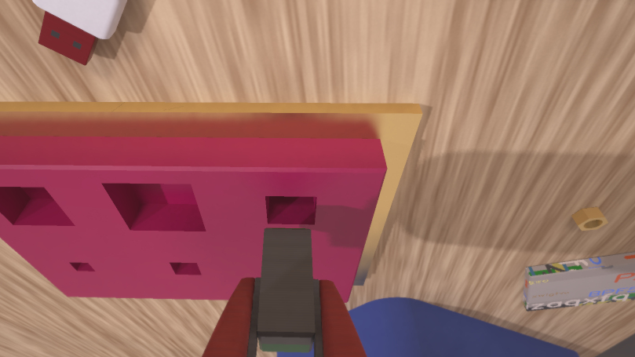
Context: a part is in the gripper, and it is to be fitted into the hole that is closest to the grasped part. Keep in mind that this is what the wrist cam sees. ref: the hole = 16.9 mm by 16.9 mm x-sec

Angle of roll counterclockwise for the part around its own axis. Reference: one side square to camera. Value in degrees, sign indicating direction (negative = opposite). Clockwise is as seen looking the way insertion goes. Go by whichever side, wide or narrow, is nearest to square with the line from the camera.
0
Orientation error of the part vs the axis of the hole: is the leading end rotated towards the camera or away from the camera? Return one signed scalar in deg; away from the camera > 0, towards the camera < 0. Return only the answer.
+1
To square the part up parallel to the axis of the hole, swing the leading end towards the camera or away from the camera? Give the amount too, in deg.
Towards, 1°
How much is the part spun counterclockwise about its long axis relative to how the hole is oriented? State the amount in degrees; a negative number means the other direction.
-1
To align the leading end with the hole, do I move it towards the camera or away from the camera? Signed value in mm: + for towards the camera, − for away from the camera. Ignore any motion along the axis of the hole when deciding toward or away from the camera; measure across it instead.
-0.3
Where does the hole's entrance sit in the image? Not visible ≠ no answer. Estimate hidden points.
(291,211)
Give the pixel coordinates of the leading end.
(287,238)
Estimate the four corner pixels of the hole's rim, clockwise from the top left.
(265,196), (317,196), (314,224), (267,223)
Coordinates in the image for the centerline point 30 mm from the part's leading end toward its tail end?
(285,344)
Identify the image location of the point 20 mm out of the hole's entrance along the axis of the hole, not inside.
(290,267)
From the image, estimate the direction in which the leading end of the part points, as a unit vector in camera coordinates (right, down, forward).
[0.02, -0.69, 0.72]
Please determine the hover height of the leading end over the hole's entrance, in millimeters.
10.5 mm
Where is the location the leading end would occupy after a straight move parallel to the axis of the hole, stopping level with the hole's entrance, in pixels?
(287,210)
